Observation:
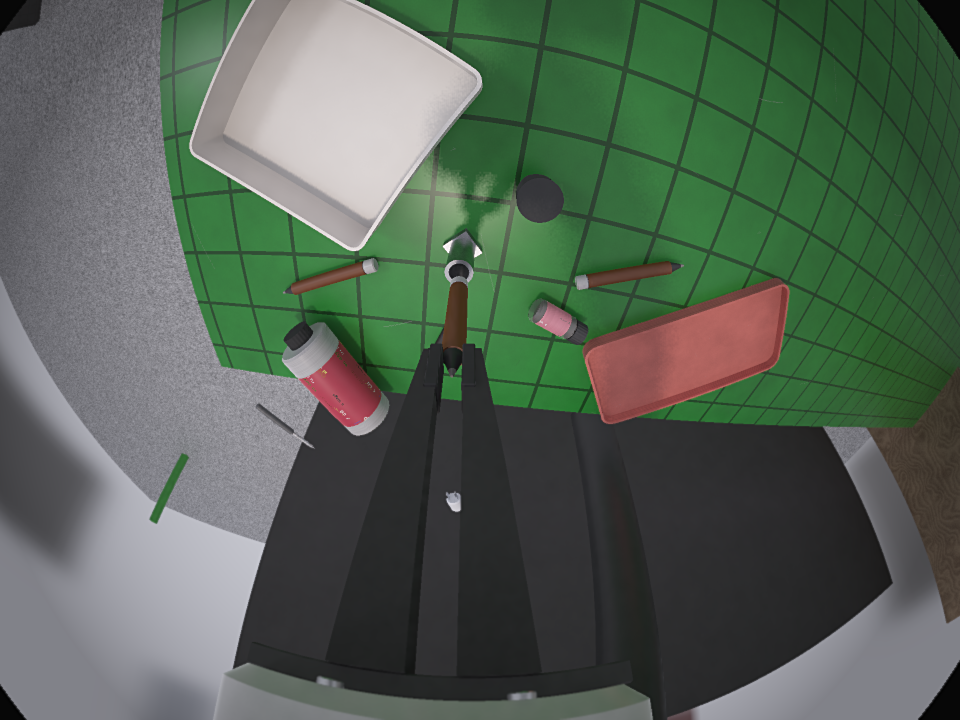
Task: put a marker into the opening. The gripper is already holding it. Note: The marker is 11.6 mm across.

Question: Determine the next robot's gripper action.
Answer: Tilt the marker's back end 6° away from the camera, pivoting on its leading end. Move the marker 1 mm left and 3 mm toward the camera. Then slide it straight in.
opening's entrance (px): [458, 272]
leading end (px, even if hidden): [459, 283]
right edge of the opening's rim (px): [469, 274]
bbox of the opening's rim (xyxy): [448, 263, 469, 281]
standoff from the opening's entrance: 9 mm
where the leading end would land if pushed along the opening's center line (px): [460, 277]
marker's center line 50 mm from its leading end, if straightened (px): [453, 328]
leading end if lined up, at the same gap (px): [457, 279]
